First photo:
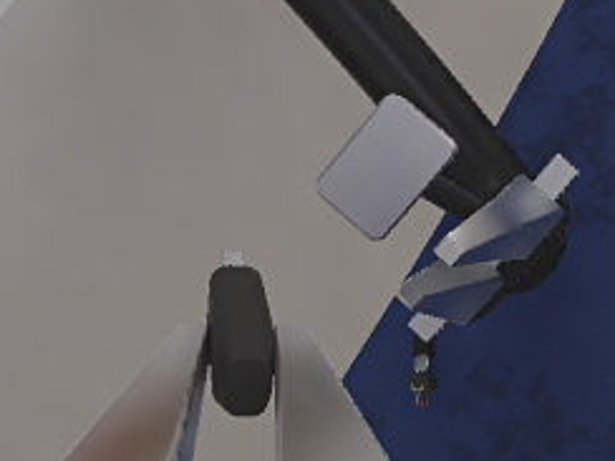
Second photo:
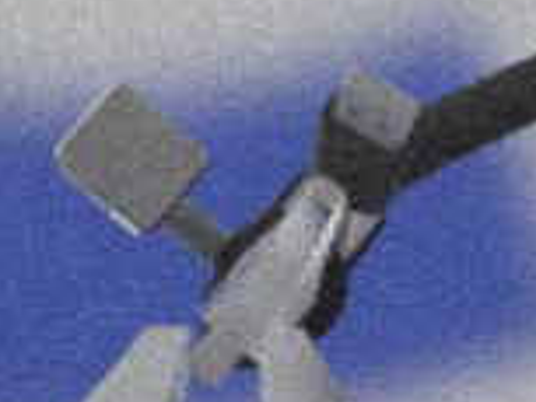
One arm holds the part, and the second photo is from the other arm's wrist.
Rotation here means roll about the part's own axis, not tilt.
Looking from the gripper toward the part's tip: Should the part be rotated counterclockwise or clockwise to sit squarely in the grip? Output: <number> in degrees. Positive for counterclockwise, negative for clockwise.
5
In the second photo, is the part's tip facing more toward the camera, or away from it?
toward
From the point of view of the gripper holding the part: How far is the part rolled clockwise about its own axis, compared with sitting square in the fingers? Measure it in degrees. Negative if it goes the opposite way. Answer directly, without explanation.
5
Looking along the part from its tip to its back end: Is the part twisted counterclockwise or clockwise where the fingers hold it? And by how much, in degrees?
counterclockwise, 5°
